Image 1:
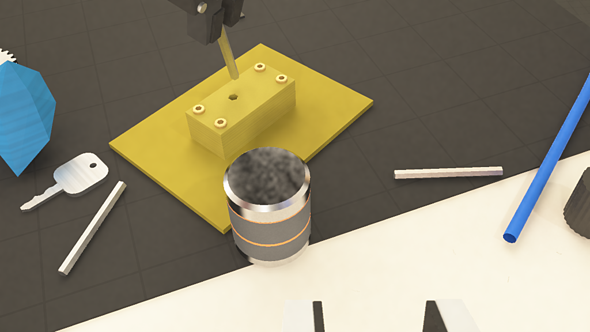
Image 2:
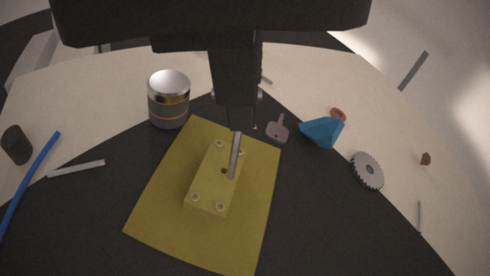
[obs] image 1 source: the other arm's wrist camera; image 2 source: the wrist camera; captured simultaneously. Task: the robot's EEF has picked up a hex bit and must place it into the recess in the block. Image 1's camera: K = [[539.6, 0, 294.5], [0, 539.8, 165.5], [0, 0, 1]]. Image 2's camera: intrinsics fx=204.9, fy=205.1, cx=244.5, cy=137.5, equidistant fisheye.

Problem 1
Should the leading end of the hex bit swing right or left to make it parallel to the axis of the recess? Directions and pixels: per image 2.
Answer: left
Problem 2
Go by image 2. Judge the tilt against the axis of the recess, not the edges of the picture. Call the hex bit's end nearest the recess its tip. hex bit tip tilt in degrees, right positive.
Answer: 11
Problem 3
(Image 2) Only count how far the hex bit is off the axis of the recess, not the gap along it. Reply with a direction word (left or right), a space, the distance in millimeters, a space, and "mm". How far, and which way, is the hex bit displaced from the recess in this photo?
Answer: right 5.9 mm
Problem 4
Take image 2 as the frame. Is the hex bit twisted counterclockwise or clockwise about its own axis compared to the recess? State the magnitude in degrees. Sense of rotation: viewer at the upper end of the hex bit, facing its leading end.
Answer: Can't tell exactly from this view: somewhere between 2° clockwise and 30° counterclockwise. I'd look again from closer, or from another side.
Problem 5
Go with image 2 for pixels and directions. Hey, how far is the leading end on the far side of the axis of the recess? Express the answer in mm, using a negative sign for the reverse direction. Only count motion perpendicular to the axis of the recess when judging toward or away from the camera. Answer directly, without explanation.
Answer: -7.8
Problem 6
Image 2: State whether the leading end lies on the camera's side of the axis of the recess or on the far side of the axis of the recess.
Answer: camera's side
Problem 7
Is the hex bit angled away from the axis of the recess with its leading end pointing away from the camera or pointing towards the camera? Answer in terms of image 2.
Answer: towards
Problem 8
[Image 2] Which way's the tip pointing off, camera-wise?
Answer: Toward the camera.
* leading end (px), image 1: (235, 76)
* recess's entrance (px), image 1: (233, 96)
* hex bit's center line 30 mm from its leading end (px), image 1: (224, 44)
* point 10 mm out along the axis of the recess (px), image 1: (231, 82)
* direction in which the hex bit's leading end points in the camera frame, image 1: [0.08, 0.40, 0.91]
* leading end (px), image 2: (230, 177)
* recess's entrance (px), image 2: (224, 170)
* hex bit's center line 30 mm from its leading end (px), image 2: (236, 140)
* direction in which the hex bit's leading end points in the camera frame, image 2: [-0.17, 0.85, 0.50]
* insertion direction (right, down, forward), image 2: [-0.28, 0.63, 0.73]
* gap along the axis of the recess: 6.6 mm
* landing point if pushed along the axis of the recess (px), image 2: (228, 182)
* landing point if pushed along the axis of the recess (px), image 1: (236, 85)
